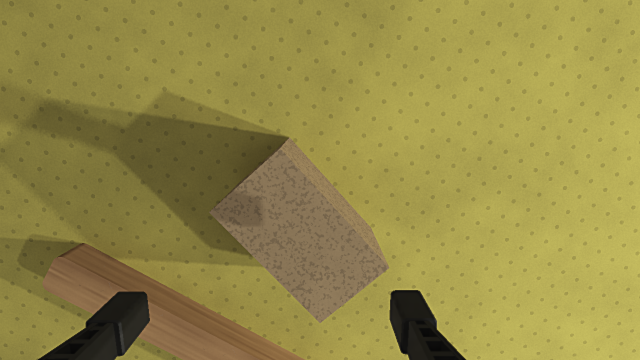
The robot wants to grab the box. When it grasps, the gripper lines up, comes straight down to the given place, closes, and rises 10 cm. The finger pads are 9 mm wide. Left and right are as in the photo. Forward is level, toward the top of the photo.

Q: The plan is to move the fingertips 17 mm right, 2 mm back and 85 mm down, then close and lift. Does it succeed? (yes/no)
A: yes

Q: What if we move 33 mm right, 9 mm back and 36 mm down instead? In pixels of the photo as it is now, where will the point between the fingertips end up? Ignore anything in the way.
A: (357, 277)

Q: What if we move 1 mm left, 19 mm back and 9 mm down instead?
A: (272, 339)

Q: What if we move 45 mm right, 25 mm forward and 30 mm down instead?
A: (392, 205)
